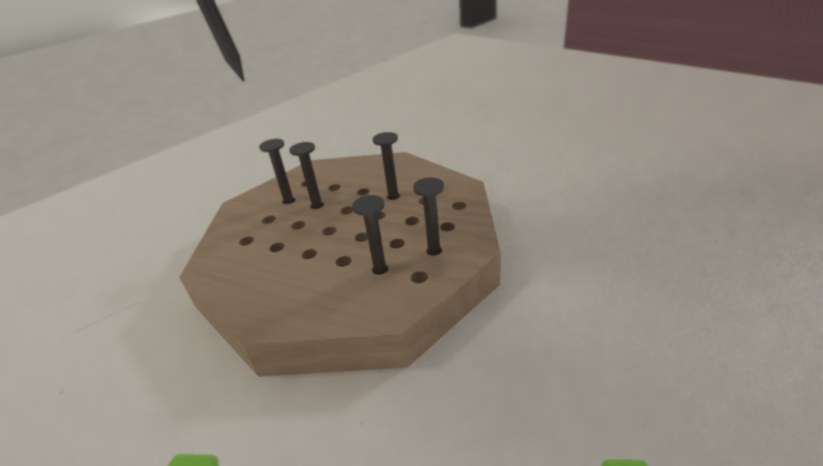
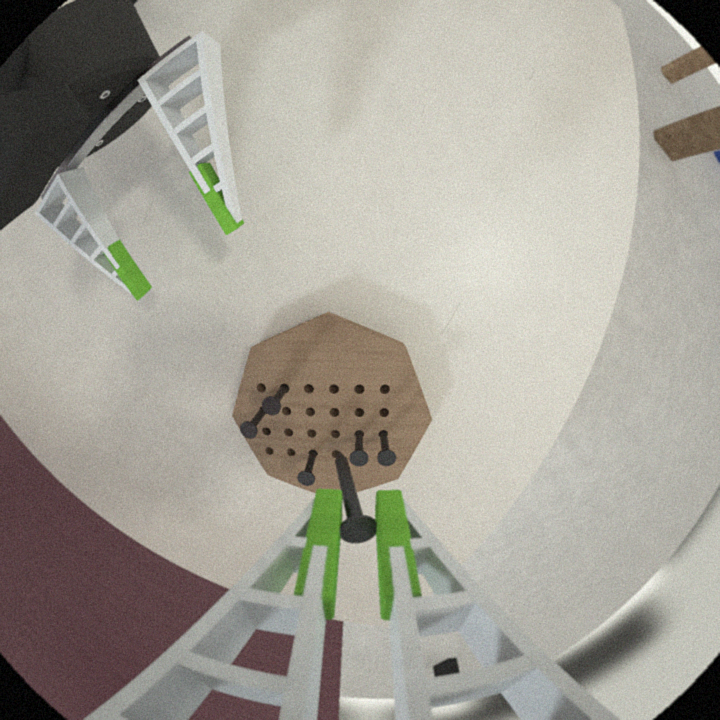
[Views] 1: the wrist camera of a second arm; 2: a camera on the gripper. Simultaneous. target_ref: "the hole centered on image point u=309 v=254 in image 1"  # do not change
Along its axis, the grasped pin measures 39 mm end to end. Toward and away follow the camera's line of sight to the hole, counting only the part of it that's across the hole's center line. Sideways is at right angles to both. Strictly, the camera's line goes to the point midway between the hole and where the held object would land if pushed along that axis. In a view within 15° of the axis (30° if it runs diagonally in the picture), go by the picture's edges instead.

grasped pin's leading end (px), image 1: [243, 81]
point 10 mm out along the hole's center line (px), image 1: [302, 231]
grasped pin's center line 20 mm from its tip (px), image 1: [207, 4]
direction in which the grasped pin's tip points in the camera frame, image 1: [0.27, 0.80, 0.53]
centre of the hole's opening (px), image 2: [333, 389]
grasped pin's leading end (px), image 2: [339, 451]
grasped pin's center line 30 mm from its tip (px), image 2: [353, 508]
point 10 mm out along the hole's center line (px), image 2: [332, 395]
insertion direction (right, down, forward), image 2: [0.00, -0.24, 0.97]
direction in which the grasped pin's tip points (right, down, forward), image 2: [-0.18, -0.22, 0.96]
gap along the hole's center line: 59 mm
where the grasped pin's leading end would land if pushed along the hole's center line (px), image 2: [346, 393]
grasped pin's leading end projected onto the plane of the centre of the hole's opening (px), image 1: [296, 246]

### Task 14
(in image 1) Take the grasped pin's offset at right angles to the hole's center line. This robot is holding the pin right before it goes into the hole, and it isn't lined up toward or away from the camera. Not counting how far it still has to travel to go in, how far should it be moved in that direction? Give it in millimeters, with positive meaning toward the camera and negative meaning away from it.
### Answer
+6 mm

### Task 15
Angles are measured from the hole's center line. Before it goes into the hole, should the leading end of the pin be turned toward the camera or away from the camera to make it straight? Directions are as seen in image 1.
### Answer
away

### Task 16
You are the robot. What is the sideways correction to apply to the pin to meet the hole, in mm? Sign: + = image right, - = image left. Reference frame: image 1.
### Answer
+4 mm

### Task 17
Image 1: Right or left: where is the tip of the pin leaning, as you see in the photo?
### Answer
right

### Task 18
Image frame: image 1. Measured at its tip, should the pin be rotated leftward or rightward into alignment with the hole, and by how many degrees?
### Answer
Leftward, 8°
